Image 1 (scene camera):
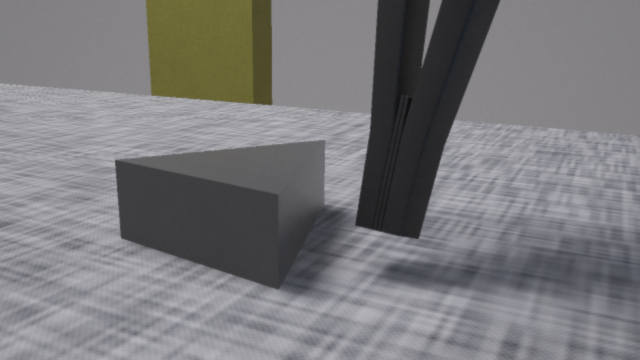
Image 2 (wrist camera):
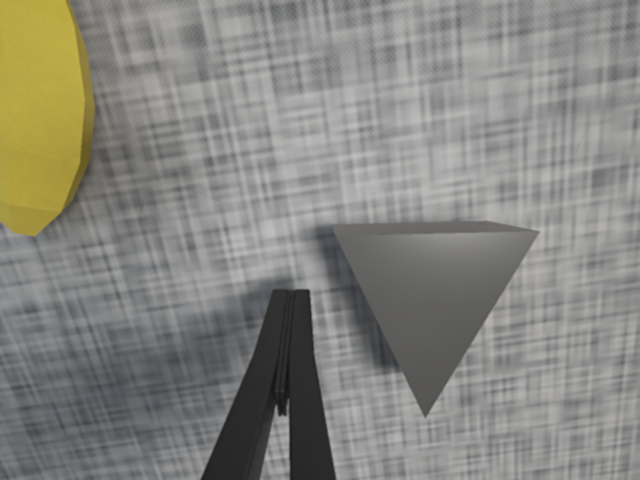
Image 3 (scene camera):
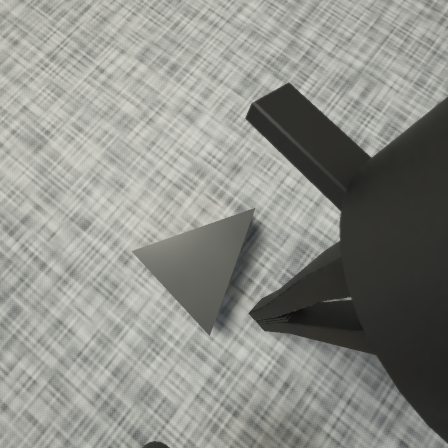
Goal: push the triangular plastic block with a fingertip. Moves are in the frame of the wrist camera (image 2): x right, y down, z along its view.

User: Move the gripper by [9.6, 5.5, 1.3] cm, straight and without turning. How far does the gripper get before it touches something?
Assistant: About 3.6 cm
